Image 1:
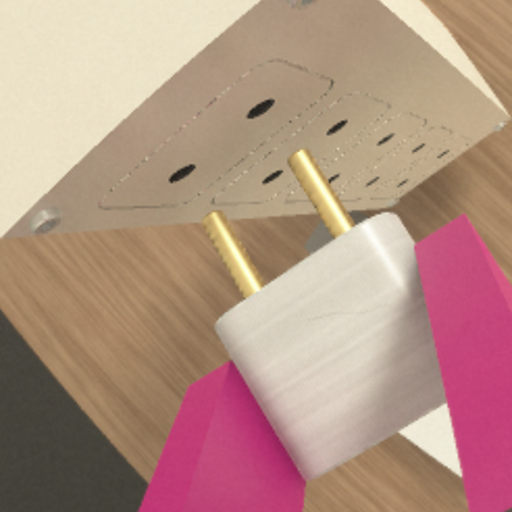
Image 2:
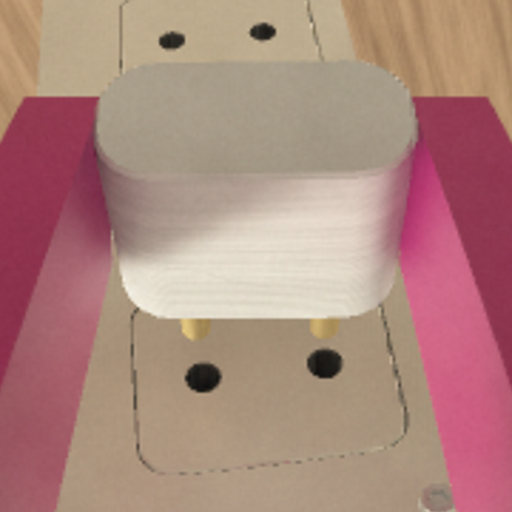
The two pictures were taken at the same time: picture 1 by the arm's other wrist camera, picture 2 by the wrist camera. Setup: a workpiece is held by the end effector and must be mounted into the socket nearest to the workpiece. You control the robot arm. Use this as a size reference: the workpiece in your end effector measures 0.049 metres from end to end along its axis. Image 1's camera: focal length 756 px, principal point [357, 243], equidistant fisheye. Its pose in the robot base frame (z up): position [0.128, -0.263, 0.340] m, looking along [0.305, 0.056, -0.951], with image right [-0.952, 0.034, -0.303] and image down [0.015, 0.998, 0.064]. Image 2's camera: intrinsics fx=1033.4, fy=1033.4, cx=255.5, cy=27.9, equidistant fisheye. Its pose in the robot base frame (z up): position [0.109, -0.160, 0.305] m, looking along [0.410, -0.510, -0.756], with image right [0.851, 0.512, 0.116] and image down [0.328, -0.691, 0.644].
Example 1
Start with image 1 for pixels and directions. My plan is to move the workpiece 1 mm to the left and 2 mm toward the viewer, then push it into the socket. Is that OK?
No. Swing the workpiece's tail end 3 degrees away from the viewer, pivoting on its leading end. Roll it 7 degrees anticlockwise, as seen from its tail end. Then make that move, and slide it straight in.
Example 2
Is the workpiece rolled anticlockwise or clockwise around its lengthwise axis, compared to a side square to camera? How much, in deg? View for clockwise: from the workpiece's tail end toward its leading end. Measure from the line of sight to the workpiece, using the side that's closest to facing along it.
Anticlockwise, 15 degrees
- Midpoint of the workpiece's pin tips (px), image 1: [252, 185]
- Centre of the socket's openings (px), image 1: [220, 142]
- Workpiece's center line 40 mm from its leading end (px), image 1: [372, 383]
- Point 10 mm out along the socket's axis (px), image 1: [249, 188]
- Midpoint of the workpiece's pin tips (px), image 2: [260, 328]
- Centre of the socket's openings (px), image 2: [264, 370]
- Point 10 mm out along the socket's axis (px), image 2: [262, 337]
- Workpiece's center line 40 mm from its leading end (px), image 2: [255, 162]
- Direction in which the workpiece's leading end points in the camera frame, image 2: [0.02, 0.72, 0.69]
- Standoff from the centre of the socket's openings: 9 mm
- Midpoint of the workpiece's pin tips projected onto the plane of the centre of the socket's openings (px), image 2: [261, 360]
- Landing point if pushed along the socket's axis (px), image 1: [225, 142]
